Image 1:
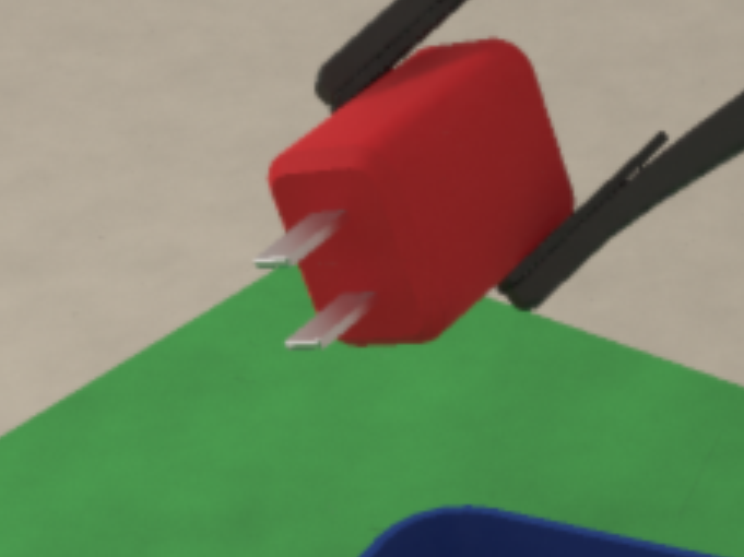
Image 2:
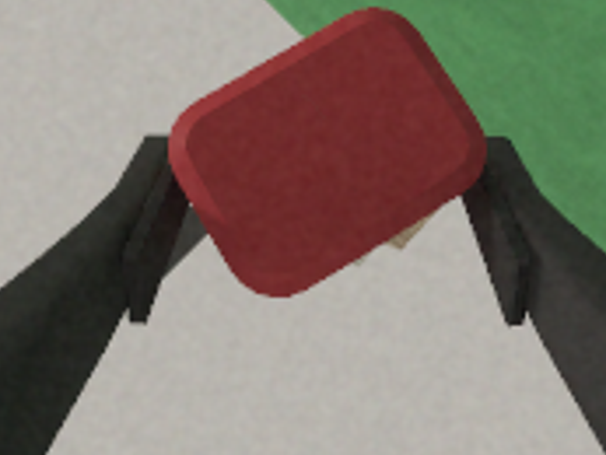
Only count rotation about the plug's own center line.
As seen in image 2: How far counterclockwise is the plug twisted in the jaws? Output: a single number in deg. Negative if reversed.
+32
